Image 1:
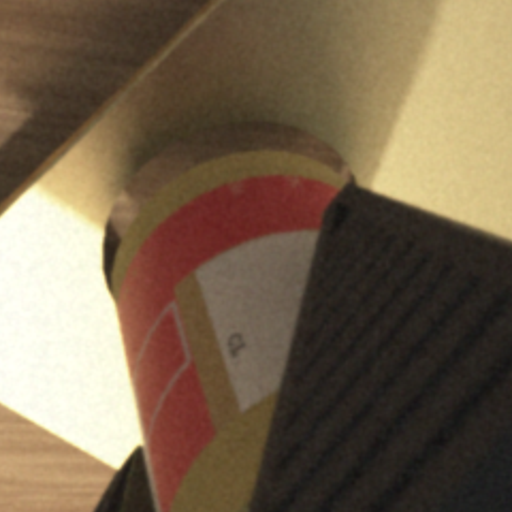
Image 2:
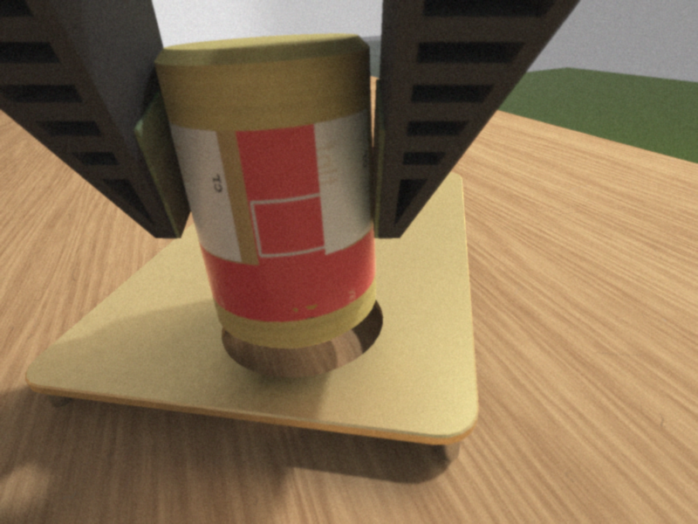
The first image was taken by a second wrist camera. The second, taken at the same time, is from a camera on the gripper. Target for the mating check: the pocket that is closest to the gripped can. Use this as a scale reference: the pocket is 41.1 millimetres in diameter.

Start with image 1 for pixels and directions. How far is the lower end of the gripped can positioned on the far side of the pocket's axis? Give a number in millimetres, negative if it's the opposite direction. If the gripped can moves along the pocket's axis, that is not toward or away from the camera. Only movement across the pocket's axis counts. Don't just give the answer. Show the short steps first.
Image 1: leading end at (242, 259), pocket at (236, 240)
Image 2: leading end at (298, 301), pocket at (303, 319)
Let g be the gap along the axis, d the offset away from image 1's camera, and s the offset to the right in image 1
s ≈ -0.3 mm
In image 1 it looks 2.9 mm out along the axis: 0.6 g + 0.8 d = 2.9
In image 2 it looks -0.7 mm across the axis (right is positive): 0.72 d - 0.7 s = -0.7
Solving: g = 6.5 mm, d = -1.3 mm
Answer: -1.3
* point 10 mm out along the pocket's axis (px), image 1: (252, 279)
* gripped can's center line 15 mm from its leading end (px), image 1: (268, 324)
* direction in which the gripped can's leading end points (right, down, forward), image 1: [-0.30, -0.37, 0.88]
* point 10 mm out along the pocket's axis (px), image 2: (298, 286)
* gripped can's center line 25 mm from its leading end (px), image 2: (285, 208)
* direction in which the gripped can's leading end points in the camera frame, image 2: [0.05, 0.87, 0.50]
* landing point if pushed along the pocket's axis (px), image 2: (300, 322)
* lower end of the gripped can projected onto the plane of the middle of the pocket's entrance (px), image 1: (232, 235)
